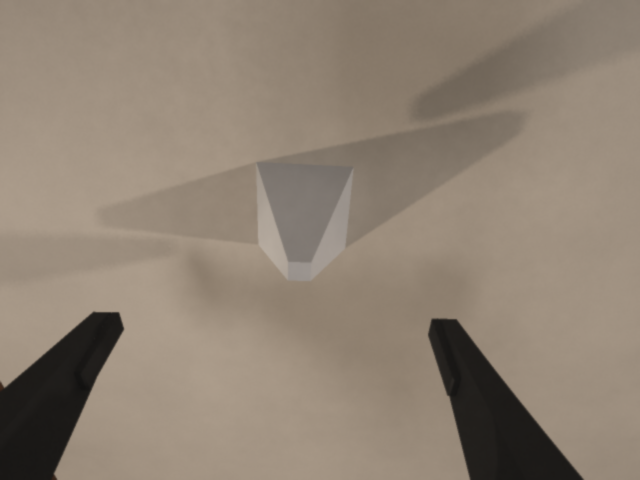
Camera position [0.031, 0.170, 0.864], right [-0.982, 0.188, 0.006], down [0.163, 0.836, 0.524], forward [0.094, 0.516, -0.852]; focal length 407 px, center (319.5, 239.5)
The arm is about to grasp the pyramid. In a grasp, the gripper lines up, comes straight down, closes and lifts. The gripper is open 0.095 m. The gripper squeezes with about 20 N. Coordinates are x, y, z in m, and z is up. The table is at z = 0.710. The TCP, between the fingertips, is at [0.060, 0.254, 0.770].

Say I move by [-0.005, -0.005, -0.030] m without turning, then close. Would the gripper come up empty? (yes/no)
no
